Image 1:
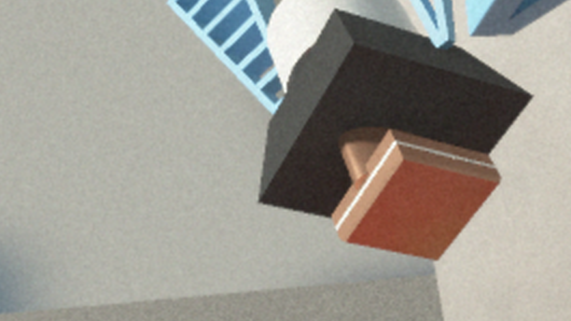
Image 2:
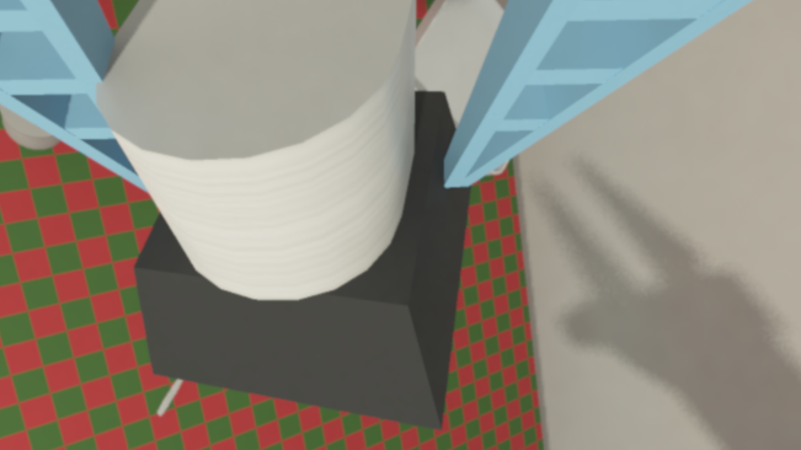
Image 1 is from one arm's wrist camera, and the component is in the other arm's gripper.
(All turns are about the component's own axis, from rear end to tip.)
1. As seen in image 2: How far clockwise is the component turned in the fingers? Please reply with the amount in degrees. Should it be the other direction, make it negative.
15
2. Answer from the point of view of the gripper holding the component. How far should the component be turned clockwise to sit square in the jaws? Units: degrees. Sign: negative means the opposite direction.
-15
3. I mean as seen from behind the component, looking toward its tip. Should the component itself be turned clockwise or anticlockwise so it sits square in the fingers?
anticlockwise
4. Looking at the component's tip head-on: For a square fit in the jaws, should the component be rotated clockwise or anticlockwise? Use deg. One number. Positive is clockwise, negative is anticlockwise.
15
